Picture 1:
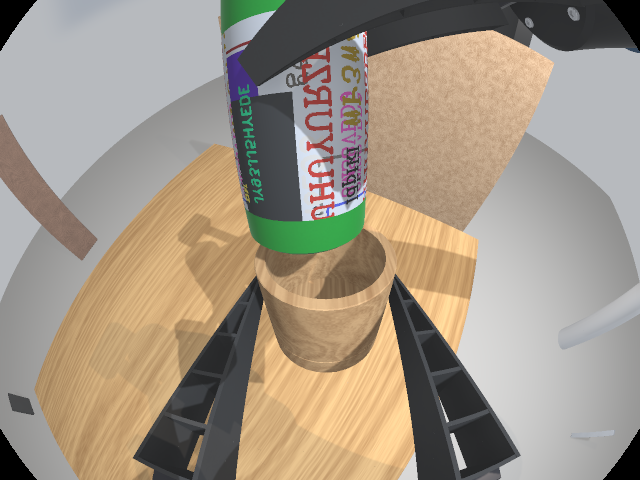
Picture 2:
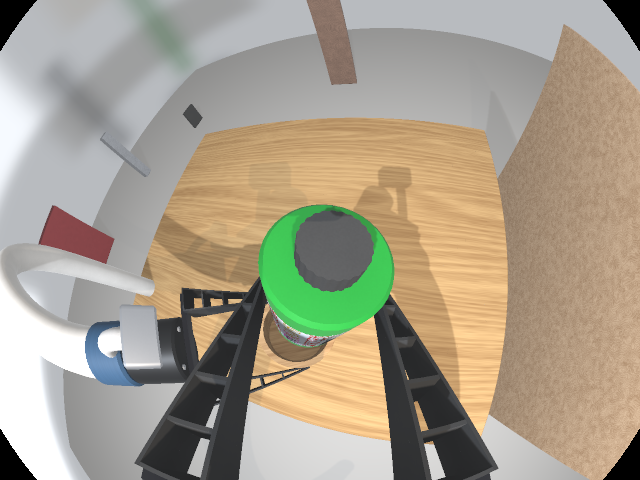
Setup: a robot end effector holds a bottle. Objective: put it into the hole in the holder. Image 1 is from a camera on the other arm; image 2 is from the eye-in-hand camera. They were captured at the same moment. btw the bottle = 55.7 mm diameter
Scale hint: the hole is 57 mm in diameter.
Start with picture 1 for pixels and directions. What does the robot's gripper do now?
Shift the bottle 0.0083 m right and 0.0124 m towards the camera. Then push it straight in.
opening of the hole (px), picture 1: [325, 251]
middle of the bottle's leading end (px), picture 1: [306, 222]
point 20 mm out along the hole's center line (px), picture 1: [324, 214]
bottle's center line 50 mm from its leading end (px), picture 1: [298, 117]
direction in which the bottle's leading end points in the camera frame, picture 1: [0.04, 0.83, 0.56]
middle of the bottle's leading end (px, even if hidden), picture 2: [308, 314]
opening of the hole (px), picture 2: [296, 329]
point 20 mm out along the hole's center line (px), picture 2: [296, 326]
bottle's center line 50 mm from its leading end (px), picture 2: [314, 298]
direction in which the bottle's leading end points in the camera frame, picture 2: [-0.12, 0.50, 0.86]
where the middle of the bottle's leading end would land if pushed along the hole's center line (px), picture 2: [307, 315]
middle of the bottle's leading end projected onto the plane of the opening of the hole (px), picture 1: [307, 237]
